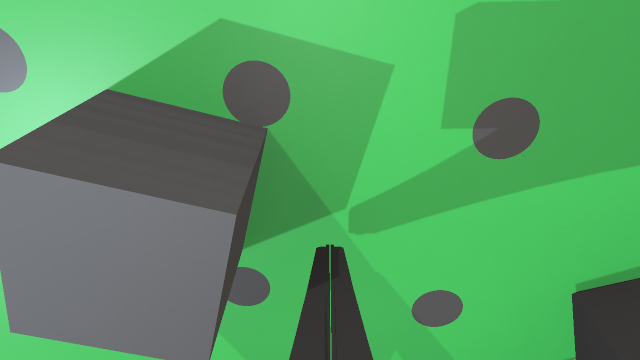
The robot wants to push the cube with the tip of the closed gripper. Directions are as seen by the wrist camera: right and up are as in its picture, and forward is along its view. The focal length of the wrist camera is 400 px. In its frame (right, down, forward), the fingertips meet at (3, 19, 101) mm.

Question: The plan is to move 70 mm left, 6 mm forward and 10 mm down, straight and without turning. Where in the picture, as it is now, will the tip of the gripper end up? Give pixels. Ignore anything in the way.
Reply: (66, 289)

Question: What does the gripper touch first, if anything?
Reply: The cube
